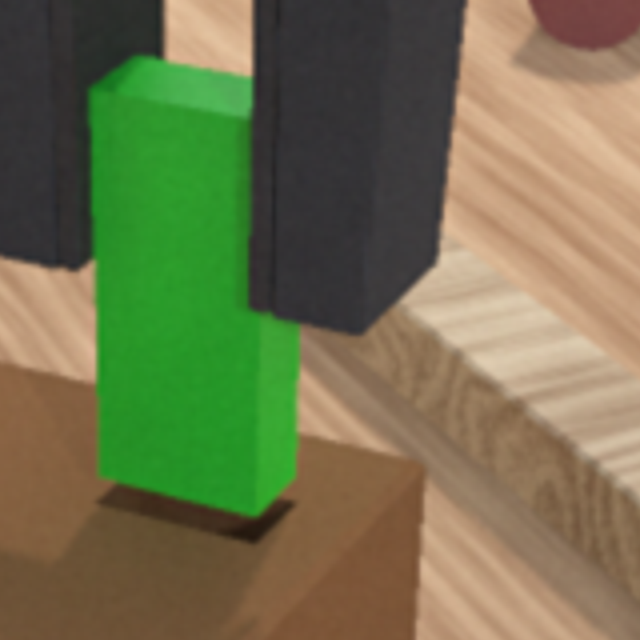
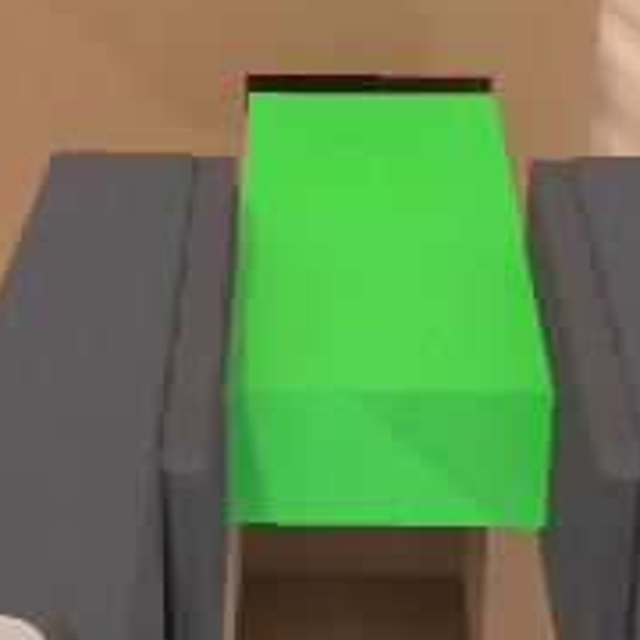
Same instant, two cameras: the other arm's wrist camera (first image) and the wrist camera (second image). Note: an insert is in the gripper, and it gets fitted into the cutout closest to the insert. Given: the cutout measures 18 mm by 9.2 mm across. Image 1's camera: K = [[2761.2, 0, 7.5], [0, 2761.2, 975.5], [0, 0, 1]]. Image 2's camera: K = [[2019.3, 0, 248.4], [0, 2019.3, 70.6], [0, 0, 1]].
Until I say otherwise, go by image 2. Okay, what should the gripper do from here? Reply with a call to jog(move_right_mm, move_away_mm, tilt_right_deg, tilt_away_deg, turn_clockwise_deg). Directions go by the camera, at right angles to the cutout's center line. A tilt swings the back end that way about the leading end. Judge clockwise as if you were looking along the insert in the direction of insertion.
jog(-0.1, 0.1, 0, 0, 0)
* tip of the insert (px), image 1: [197, 477]
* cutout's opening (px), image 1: [195, 502]
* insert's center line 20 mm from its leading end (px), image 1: [197, 288]
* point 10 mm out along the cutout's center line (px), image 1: [196, 412]
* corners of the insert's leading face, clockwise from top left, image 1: [98, 477], [140, 439], [296, 477], [256, 517]
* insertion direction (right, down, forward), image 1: [0.04, 0.77, 0.63]
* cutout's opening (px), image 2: [368, 133]
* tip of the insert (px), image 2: [370, 148]
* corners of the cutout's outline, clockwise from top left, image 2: [245, 74], [493, 76], [488, 190], [246, 188]
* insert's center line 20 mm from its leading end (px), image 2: [377, 284]
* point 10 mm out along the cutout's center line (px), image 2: [371, 193]
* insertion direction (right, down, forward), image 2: [0.03, -0.39, 0.92]
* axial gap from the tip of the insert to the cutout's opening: 3 mm
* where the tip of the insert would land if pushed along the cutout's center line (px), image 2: [369, 132]
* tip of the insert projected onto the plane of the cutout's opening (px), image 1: [197, 502]
